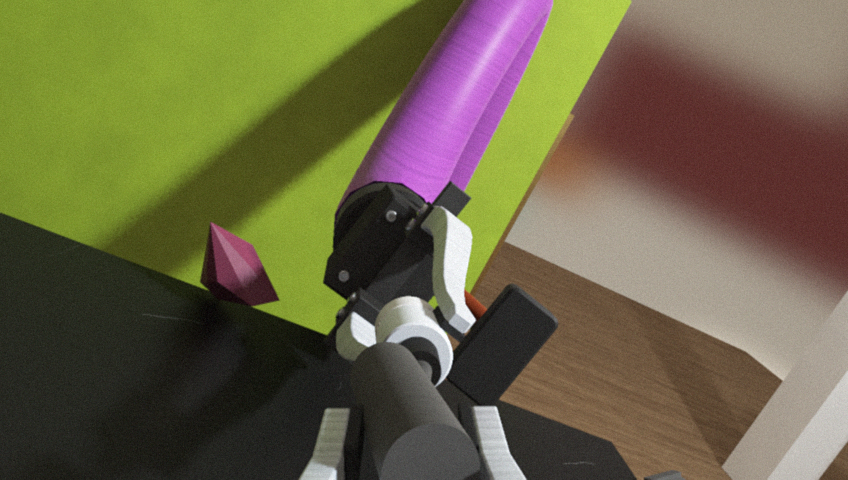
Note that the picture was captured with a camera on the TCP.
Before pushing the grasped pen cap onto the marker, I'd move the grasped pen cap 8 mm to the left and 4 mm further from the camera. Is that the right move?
No. That move goes the wrong way. Tilt the grasped pen cap's tail end 6 degrees to the left and 2 degrees further from the camera, pivoting on its leading end. Move the grasped pen cap 8 mm to the right and 4 mm further from the camera. Then push it straight on.
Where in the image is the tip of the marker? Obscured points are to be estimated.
[422, 382]
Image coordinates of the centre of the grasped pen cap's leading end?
[384, 375]
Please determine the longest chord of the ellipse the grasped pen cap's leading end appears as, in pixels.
69 px
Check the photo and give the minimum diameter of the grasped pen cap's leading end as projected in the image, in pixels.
65 px
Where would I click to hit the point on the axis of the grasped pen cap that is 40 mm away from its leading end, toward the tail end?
[419, 447]
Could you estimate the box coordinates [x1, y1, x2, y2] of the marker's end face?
[415, 374, 430, 389]
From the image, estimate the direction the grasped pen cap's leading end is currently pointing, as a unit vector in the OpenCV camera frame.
[-0.20, -0.10, 0.97]
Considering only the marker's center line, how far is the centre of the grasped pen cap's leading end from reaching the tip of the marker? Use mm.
1 mm
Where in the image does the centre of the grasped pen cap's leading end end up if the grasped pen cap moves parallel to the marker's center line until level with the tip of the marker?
[384, 373]
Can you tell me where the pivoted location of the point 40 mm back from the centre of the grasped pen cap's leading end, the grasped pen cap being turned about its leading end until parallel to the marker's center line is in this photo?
[396, 462]
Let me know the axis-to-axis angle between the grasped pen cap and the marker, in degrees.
7 degrees
